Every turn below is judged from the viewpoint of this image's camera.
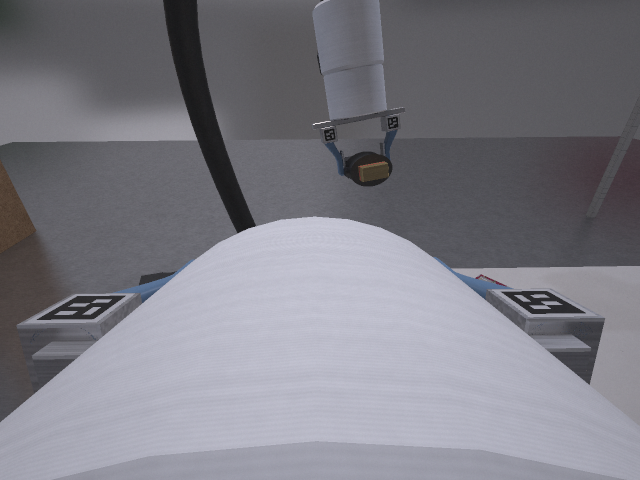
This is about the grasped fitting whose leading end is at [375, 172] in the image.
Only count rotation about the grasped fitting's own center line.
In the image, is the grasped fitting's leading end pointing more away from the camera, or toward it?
Toward
